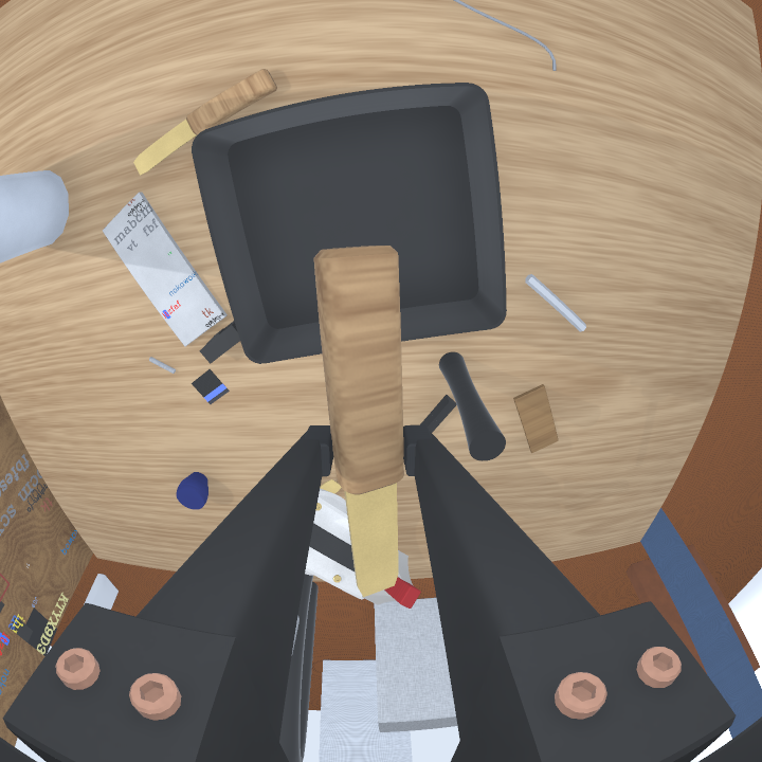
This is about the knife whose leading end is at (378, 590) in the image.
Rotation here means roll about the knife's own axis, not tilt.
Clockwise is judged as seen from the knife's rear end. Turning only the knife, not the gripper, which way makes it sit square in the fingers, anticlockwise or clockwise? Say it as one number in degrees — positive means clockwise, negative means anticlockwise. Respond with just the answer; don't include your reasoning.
23

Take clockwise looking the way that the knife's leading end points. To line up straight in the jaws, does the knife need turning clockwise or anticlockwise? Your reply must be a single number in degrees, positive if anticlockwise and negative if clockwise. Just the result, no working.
-23

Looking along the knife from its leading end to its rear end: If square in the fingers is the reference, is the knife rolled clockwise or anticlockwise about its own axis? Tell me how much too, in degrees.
23° clockwise

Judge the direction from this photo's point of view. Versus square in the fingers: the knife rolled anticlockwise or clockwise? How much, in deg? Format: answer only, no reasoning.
23° anticlockwise
